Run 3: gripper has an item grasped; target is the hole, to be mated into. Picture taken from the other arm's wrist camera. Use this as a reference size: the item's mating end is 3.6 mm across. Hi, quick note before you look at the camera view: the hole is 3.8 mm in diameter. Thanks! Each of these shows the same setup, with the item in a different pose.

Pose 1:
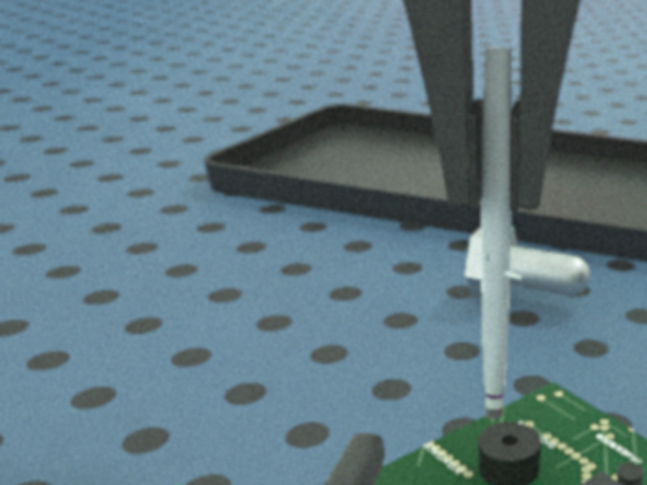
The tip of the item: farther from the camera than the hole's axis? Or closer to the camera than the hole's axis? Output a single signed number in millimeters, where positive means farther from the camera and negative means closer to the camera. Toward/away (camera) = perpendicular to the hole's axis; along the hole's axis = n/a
0.8
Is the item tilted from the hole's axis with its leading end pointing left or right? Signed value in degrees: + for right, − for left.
-1
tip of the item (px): [494, 415]

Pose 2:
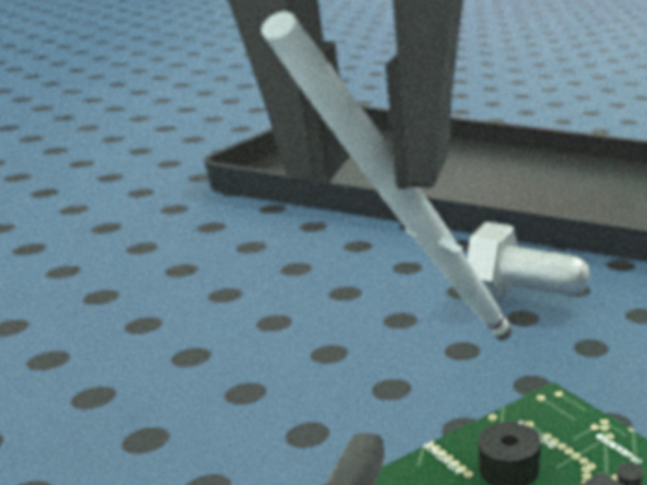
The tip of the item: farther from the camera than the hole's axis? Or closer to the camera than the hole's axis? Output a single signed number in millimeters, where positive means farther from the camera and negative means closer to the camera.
-0.5
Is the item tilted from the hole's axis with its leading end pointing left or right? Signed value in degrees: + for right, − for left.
21
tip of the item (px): [503, 333]

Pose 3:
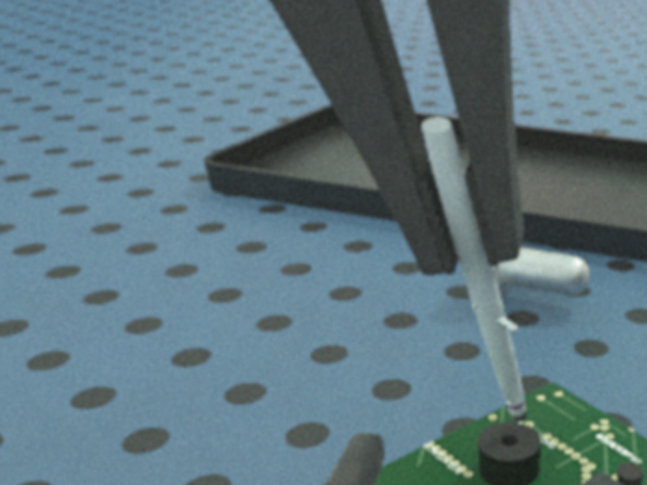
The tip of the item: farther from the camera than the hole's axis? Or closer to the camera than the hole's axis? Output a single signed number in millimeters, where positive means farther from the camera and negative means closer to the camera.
5.4
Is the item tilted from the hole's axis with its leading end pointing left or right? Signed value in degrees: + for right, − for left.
11
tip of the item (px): [519, 416]

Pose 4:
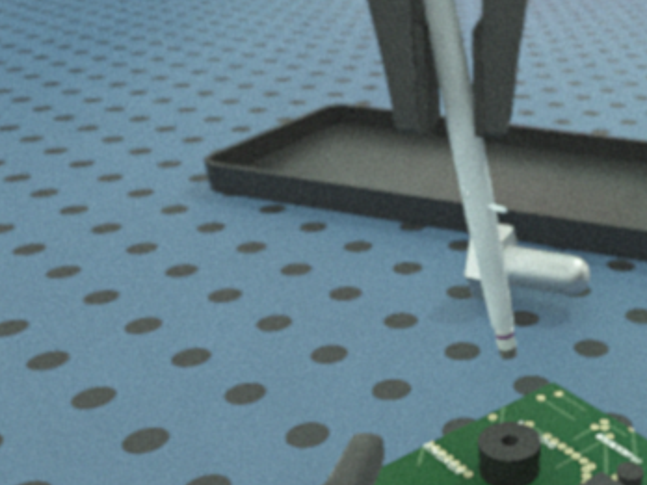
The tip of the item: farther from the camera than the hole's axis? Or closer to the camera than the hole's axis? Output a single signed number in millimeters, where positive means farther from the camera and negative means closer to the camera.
2.5
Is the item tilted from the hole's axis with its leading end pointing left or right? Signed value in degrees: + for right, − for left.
10
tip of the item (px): [508, 355]

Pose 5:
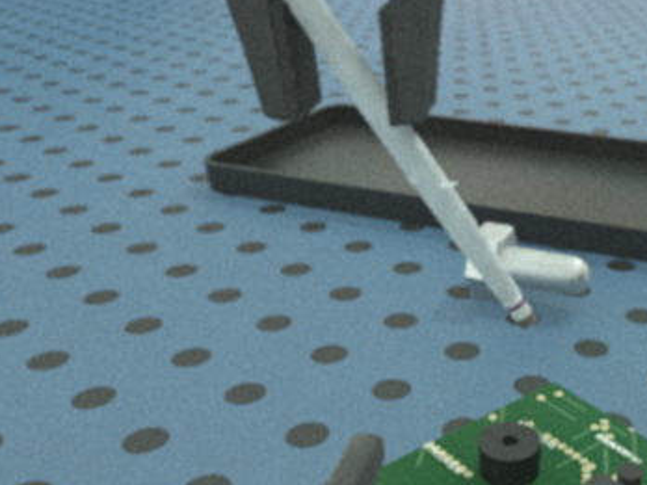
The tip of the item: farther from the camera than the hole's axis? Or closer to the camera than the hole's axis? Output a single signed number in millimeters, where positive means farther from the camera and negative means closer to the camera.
-0.7
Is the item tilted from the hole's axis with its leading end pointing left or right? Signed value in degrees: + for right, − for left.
31
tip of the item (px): [528, 323]

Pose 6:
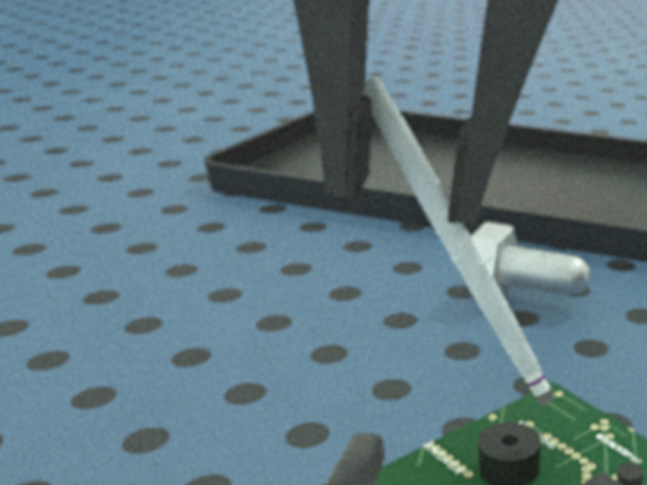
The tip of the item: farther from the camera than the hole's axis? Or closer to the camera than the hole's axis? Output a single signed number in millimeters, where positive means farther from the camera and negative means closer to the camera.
2.0
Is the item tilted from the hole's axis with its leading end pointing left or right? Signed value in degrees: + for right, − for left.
30
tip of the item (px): [547, 400]

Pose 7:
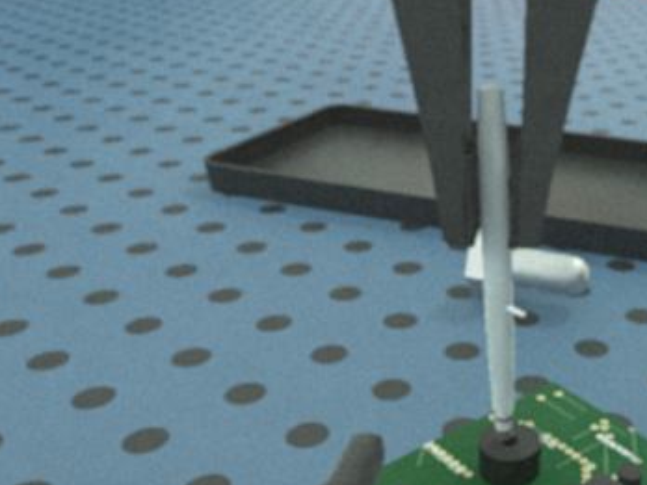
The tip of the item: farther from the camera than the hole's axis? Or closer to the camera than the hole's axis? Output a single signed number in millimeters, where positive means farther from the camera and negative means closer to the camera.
0.1
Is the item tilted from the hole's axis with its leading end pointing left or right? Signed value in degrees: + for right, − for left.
2
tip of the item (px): [504, 435]

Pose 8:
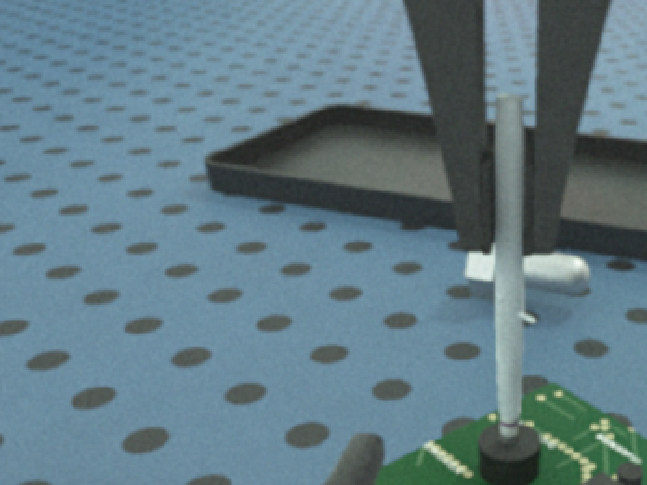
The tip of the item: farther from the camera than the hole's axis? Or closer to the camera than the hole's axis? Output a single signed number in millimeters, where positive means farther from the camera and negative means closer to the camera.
0.0
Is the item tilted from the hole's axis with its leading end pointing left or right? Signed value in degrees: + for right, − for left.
0
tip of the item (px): [509, 439]
